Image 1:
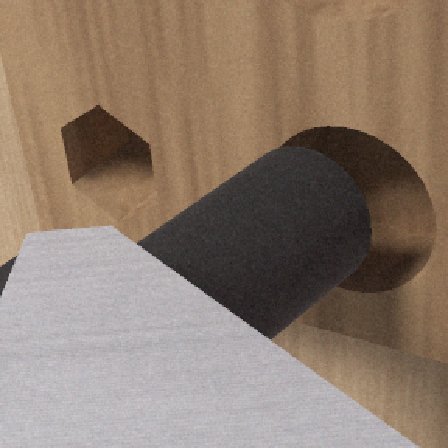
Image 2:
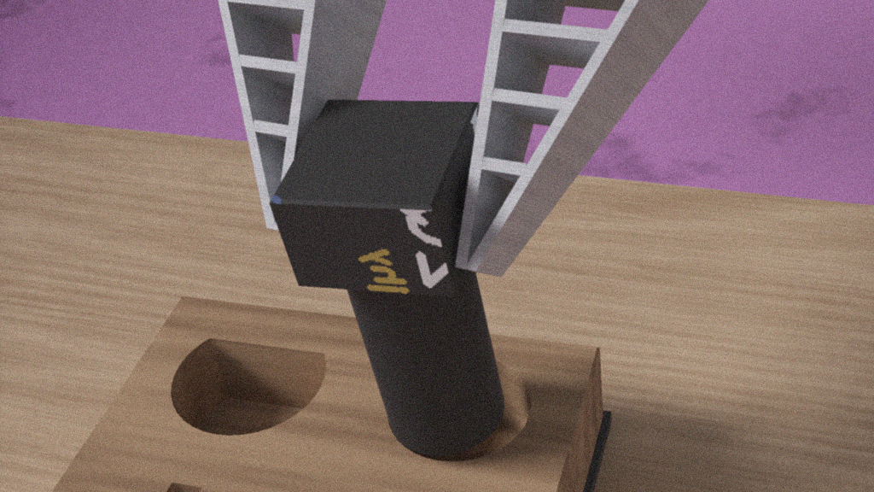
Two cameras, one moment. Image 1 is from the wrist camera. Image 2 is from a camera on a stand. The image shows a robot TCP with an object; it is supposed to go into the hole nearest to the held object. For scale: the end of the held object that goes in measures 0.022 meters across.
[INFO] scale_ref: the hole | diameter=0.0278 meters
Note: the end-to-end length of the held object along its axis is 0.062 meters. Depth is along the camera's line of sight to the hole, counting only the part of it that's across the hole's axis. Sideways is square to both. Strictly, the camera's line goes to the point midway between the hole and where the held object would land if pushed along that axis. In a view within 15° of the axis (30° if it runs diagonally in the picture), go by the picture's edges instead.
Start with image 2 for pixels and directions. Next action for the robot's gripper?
Swing the object's tail end 4° right, pivoting on its tip. Shift the object 2.3 mm right and 3.9 mm farther from the camera. Then push it straight in.
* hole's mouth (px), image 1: (345, 212)
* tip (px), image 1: (305, 216)
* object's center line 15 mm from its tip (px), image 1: (243, 262)
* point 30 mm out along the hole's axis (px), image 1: (232, 322)
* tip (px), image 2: (446, 409)
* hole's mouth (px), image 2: (458, 406)
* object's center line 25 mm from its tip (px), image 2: (421, 316)
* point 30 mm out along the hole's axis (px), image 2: (441, 289)
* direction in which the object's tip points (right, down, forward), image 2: [0.18, 0.74, 0.65]
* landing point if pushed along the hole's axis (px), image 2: (449, 422)
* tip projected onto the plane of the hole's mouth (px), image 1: (318, 203)
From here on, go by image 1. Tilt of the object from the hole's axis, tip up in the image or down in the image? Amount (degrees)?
5° down
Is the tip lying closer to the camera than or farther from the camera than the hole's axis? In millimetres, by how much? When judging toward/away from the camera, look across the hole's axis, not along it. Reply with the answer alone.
2.4 mm farther
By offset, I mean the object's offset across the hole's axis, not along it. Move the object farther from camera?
No
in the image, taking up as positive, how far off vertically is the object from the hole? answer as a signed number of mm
+3.8 mm
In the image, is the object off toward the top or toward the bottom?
Top
